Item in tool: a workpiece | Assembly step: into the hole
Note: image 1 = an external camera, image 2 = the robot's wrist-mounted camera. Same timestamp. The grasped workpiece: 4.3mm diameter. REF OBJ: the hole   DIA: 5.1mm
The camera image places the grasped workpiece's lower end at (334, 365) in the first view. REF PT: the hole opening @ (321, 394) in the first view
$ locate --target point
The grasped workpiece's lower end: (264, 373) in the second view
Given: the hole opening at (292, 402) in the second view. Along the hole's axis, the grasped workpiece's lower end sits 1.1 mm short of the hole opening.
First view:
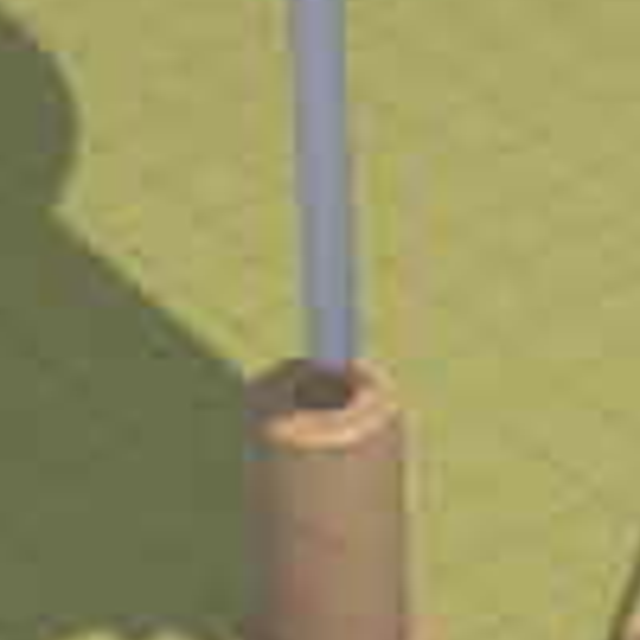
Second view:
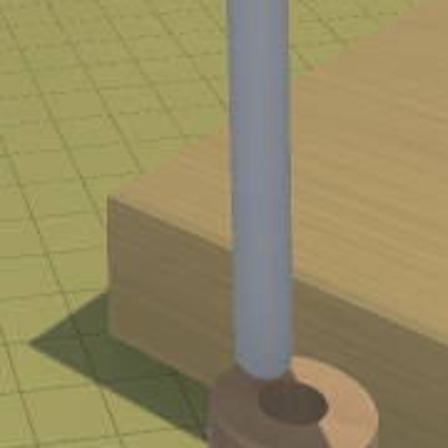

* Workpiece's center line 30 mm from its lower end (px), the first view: (316, 26)
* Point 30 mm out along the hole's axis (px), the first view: (306, 61)
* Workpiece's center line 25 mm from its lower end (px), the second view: (258, 71)
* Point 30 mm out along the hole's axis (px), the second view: (303, 32)
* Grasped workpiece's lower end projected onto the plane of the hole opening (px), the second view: (264, 385)
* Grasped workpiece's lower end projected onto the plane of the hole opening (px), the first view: (334, 376)

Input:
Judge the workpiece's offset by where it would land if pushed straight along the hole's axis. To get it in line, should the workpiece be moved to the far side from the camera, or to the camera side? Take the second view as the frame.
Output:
To the camera side, 1.6 mm.

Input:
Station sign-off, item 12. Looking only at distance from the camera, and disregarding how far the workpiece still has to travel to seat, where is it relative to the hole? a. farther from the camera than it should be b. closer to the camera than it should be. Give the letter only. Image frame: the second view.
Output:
a

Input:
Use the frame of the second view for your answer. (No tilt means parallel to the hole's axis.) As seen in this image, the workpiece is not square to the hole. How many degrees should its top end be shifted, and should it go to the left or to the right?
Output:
2.1 degrees, to the right

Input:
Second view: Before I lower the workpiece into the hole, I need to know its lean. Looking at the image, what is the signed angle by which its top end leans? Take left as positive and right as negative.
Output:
2.1°

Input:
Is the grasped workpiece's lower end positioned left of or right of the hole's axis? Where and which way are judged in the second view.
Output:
Left
